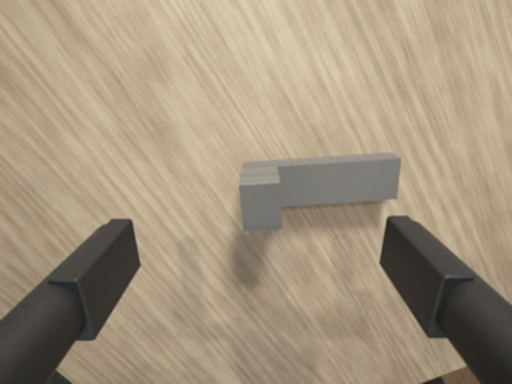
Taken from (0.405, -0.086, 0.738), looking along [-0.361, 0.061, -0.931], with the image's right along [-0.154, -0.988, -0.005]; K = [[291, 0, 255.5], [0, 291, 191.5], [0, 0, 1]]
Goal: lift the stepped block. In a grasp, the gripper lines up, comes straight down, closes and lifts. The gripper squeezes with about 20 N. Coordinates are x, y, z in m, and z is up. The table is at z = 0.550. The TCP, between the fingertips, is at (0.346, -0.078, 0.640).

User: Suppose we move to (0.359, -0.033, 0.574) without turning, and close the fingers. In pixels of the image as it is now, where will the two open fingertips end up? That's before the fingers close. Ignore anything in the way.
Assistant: (101, 175) and (261, 173)

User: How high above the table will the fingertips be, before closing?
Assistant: 0.024 m

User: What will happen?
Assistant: A finger hits the stepped block on the way in.
